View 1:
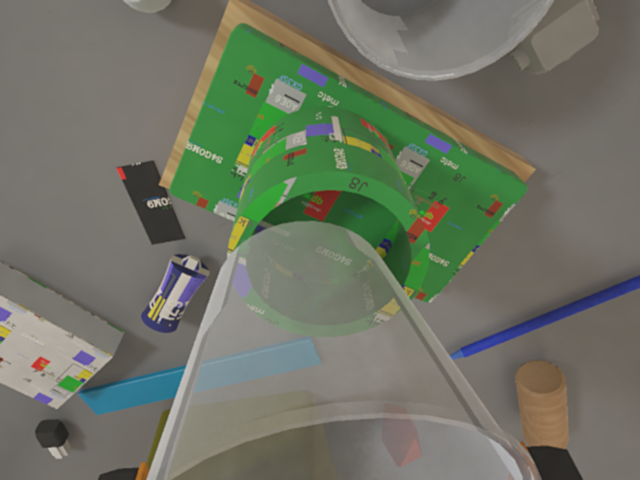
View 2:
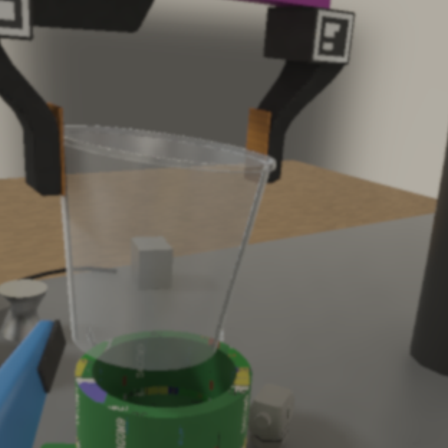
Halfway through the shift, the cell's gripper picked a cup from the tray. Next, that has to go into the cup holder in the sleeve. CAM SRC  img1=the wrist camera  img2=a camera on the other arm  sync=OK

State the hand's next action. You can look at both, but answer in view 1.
Swing the cup's tail end 5° left, pivoting on its leading end. Shift the cup 9 mm right. Then guide it straight in.
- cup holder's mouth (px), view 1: (328, 264)
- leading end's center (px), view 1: (302, 295)
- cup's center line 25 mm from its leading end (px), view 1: (311, 358)
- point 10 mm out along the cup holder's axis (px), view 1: (330, 283)
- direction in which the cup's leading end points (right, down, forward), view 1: [-0.11, -0.53, 0.84]
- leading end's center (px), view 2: (145, 337)
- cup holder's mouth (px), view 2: (165, 368)
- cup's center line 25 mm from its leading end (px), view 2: (153, 271)
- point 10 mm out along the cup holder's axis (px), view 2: (166, 344)
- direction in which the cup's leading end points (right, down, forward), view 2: [-0.15, 0.94, 0.32]
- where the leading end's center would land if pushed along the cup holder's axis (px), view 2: (145, 373)
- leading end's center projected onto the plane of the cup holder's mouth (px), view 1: (302, 266)
